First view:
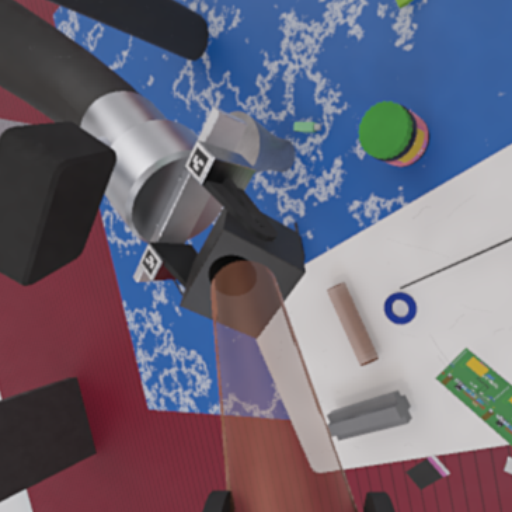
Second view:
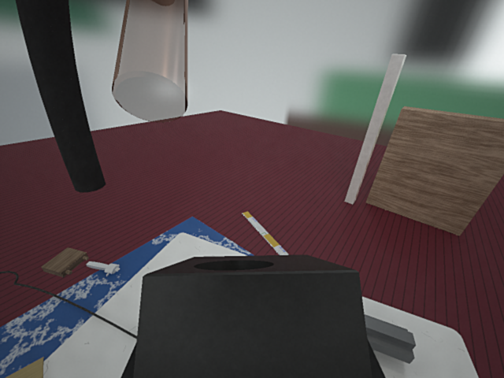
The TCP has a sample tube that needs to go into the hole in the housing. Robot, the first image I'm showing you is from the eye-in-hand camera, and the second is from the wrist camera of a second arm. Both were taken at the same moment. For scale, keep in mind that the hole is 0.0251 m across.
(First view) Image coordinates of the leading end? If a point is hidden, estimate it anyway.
(244, 288)
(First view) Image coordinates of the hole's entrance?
(232, 276)
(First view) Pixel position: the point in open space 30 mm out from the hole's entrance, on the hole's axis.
(228, 309)
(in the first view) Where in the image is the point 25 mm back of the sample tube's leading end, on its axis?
(253, 330)
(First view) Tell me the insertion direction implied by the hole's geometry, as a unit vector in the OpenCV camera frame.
[-0.07, -0.57, 0.82]
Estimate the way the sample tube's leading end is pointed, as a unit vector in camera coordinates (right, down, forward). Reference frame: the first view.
[-0.23, -0.56, 0.80]
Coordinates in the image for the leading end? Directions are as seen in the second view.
(152, 102)
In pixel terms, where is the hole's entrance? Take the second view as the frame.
(234, 264)
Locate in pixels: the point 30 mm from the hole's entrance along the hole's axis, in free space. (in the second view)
(234, 174)
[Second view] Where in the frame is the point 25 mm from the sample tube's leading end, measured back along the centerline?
(155, 52)
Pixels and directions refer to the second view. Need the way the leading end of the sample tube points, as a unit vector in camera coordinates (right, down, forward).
[0.10, 0.93, -0.35]
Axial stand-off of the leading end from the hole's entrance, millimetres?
54.7 mm
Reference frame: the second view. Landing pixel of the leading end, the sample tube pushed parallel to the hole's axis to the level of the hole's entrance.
(135, 268)
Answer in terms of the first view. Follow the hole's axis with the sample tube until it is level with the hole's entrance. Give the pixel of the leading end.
(249, 227)
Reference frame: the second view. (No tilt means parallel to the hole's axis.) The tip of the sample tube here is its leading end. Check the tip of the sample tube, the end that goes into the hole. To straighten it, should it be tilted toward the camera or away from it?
Away from it
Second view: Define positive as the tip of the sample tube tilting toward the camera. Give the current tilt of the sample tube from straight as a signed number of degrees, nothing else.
9
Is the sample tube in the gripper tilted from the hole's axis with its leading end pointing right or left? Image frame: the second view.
Right
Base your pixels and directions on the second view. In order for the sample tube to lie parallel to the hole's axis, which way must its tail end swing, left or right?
Right
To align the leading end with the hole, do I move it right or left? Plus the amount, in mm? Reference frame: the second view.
29.0 mm right
